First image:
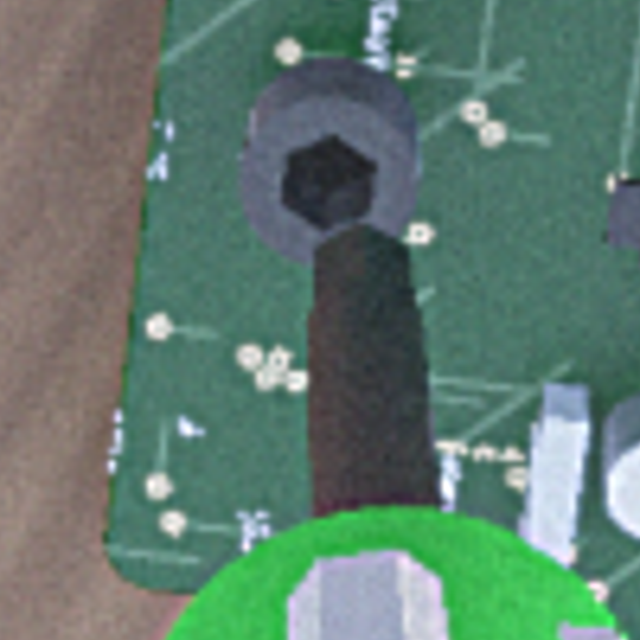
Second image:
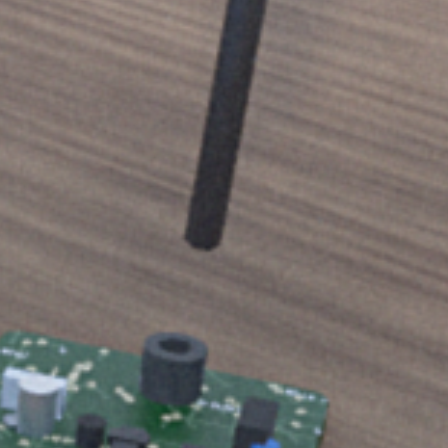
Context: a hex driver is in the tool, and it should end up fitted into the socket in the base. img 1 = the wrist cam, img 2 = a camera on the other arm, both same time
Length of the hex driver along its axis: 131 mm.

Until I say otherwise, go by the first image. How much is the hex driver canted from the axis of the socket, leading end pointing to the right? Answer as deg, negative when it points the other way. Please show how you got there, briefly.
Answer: Leading end at [361, 271]
30 mm back along its center line: [374, 467]
If it were straight, that would be at [343, 493]
The difference has a component of 28.0 px to the right
At about 20.79 px/mm, that's 28.0 / 20.79 = 1.3 mm
Its rear end leans asin(1.3 / 30) = 2° that way, so its leading end points to the left
Answer: -2

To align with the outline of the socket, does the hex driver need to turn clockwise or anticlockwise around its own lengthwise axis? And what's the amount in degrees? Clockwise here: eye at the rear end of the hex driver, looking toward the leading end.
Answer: Clockwise, 8 degrees

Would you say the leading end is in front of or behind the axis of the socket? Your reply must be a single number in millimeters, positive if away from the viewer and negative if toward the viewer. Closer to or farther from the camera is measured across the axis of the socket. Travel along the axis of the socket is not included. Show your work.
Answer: The first image: leading end at [361, 271], socket at [328, 183]
The second image: leading end at [201, 244], socket at [176, 346]
Let g be the gap along the axis, d the offset away from the first image's camera, and s the offset to the right in the first image
s ≈ 2.4 mm
In the first image it looks 4.7 mm out along the axis: 0.33 g + 0.94 d - 0.02 s = 4.7
In the second image it looks 17.4 mm out along the axis: 0.9 g + 0.05 d - 0.43 s = 17.4
Solving: g = 20.6 mm, d = -2.2 mm
Answer: -2.2

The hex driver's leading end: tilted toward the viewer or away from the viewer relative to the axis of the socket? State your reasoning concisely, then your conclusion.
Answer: Leading end at [361, 271]
30 mm back along its center line: [374, 467]
If it were straight, that would be at [343, 493]
The difference has a component of 28.5 px toward the viewer
At about 19.26 px/mm, that's 28.5 / 19.26 = 1.5 mm
Its rear end leans asin(1.5 / 30) = 3° that way, so its leading end points away from the viewer
Answer: Away

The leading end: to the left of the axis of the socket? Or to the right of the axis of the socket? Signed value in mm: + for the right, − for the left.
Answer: +2.4

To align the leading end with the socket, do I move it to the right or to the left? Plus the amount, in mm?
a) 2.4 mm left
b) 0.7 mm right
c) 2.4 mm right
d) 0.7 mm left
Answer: a
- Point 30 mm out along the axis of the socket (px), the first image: [307, 369]
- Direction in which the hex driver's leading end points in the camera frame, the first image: [-0.05, -0.20, 0.98]
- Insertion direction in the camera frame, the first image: [0.00, -0.25, 0.97]
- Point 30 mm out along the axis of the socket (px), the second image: [197, 183]
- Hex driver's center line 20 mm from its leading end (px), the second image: [222, 133]
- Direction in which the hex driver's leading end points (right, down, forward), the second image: [-0.16, 0.88, 0.46]
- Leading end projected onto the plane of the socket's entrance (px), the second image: [186, 354]
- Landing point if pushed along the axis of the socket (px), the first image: [370, 152]

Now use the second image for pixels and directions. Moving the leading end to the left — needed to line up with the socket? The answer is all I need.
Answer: Yes

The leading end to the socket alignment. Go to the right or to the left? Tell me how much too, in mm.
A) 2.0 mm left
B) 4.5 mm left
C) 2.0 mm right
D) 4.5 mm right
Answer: A
